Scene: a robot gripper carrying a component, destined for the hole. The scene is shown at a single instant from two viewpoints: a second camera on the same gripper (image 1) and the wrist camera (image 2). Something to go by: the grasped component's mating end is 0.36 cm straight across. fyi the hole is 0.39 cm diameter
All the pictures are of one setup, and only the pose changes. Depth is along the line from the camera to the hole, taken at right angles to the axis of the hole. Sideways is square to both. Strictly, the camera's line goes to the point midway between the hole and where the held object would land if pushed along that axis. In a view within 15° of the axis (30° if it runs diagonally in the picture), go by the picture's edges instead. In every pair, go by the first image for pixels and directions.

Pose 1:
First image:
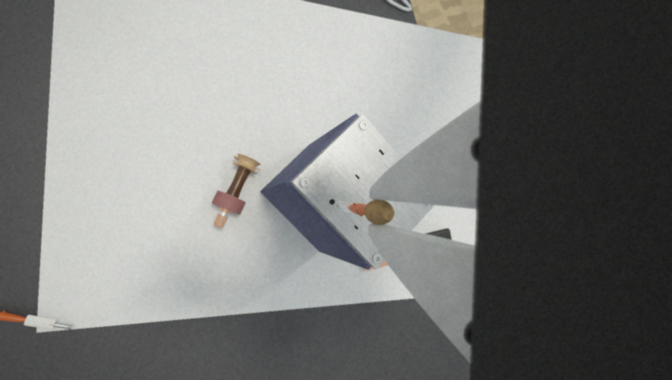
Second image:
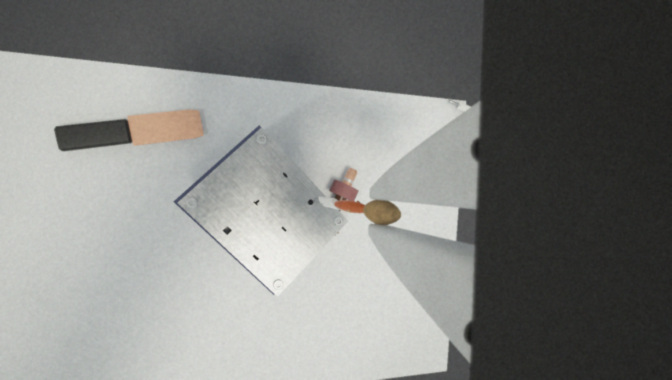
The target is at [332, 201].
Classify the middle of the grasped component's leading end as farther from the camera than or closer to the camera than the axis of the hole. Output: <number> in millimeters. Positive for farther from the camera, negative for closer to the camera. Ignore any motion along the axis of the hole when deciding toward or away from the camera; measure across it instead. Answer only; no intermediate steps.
+0.8
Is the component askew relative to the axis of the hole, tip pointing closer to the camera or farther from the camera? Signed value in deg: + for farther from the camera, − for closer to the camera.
+4
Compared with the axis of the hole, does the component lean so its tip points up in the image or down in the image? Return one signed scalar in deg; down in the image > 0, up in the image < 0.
+1
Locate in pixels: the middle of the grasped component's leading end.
[338, 205]

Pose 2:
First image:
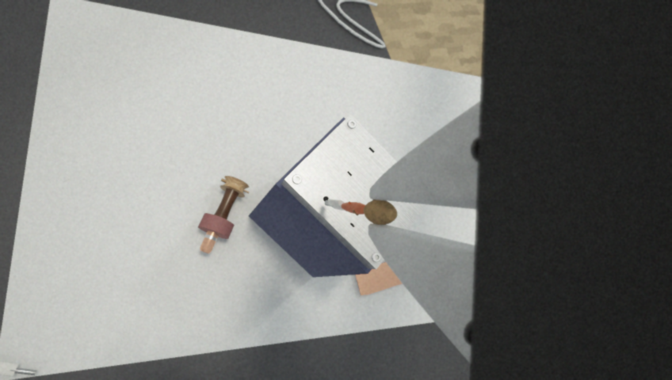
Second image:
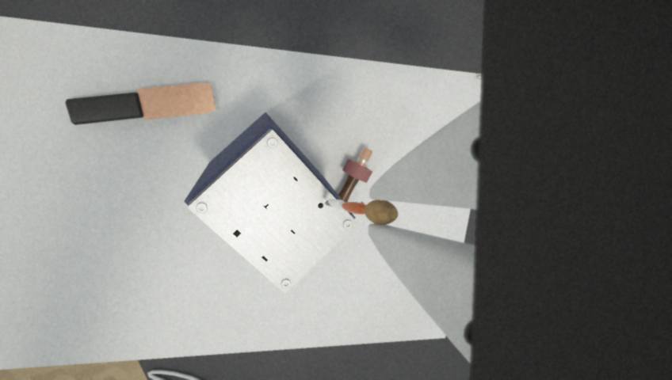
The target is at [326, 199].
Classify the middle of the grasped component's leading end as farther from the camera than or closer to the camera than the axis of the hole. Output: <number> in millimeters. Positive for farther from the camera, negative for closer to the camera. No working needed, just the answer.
-3.5
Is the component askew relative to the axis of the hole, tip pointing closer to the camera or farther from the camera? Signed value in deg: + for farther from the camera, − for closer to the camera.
+5
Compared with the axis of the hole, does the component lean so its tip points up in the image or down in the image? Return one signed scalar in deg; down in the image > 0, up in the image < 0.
-9
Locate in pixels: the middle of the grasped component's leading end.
[327, 203]

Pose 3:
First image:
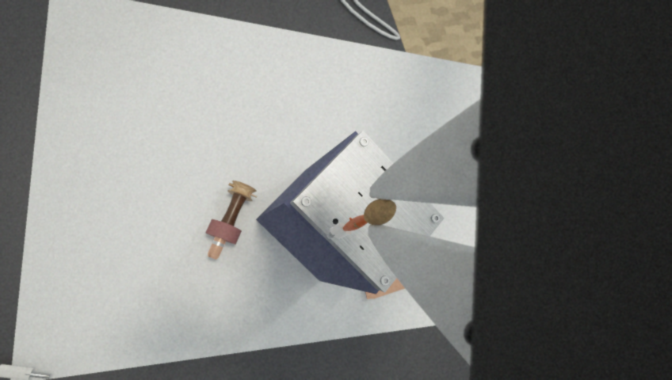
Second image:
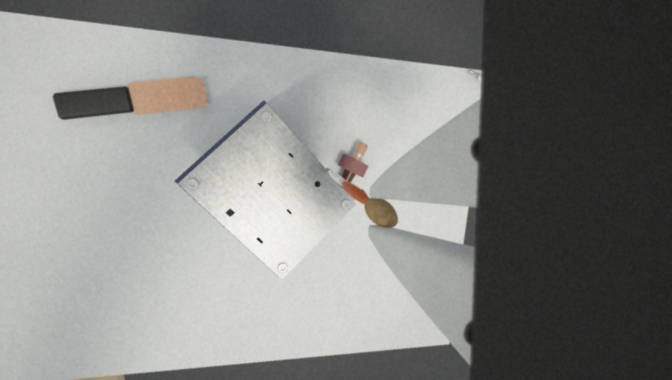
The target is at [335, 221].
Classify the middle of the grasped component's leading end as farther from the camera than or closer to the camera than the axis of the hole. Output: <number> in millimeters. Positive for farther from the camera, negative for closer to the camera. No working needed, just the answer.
-4.5
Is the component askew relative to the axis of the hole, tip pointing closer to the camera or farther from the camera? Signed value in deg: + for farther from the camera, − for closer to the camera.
+1
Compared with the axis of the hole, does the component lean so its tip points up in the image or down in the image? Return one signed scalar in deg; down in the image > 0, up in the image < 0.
+9
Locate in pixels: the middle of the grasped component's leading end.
[329, 236]
